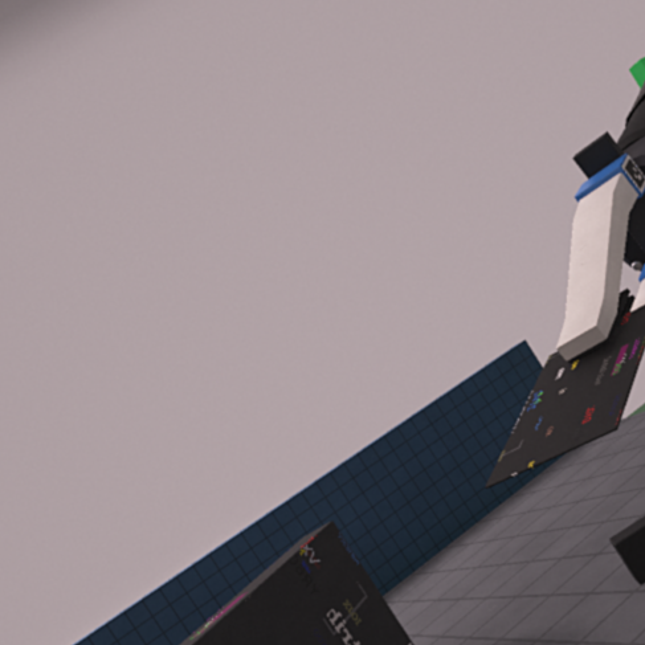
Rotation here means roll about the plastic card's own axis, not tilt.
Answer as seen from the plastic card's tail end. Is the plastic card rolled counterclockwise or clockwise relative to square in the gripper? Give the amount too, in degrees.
2° counterclockwise
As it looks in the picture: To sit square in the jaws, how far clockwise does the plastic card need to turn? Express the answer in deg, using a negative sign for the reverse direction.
-2
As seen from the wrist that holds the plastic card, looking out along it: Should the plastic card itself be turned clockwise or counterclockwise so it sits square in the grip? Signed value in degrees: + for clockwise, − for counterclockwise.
2
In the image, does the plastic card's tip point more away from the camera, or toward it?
toward
